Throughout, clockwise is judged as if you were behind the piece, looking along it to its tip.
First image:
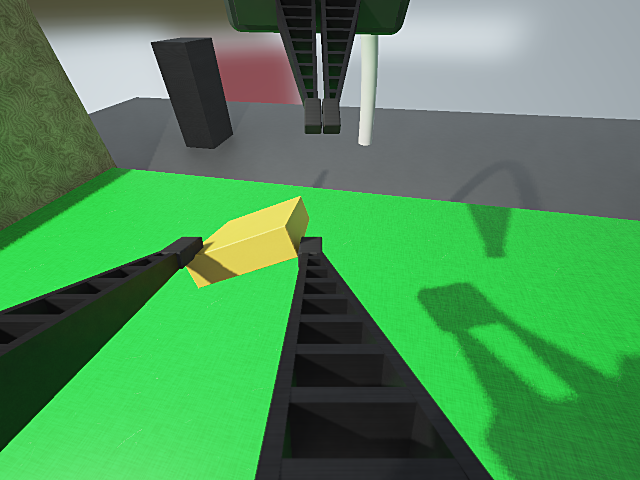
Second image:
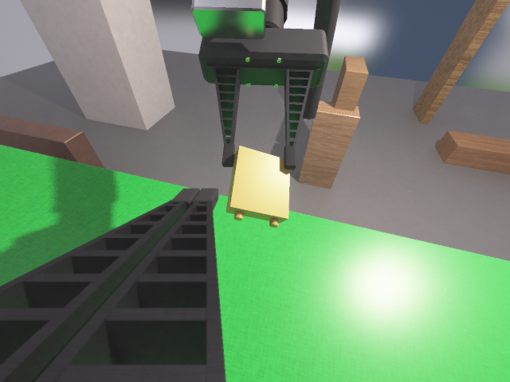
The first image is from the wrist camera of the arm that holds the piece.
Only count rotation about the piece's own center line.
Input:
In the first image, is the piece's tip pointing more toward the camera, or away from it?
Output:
Away

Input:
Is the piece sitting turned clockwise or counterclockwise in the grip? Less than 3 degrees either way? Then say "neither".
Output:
Counterclockwise
